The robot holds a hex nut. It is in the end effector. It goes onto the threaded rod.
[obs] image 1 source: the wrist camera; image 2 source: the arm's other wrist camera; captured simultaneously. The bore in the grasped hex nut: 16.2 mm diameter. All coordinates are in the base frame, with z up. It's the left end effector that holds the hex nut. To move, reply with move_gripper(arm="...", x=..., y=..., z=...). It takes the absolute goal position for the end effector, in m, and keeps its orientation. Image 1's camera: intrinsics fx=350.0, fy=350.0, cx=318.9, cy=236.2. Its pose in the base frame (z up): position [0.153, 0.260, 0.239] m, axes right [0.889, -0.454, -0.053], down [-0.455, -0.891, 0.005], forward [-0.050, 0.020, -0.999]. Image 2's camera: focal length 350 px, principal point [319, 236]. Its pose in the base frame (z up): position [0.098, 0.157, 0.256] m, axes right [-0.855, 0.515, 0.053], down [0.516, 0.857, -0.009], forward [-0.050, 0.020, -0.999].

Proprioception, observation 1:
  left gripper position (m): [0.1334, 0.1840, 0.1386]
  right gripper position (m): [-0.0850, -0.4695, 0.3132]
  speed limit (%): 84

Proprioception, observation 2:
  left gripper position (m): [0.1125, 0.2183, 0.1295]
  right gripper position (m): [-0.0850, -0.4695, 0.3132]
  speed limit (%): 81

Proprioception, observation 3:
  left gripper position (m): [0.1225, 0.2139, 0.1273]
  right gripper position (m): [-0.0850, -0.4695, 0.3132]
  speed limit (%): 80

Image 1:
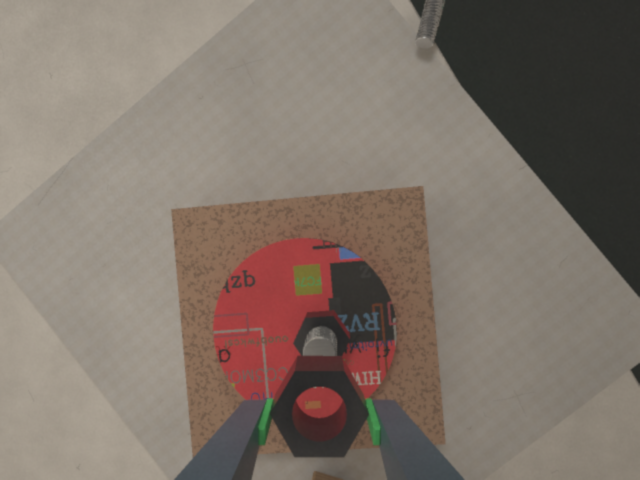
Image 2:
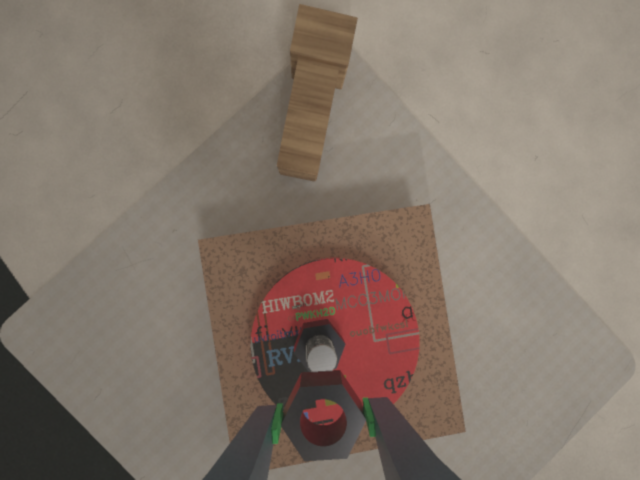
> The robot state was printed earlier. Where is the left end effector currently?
[0.1225, 0.2139, 0.1273]
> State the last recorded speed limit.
80%
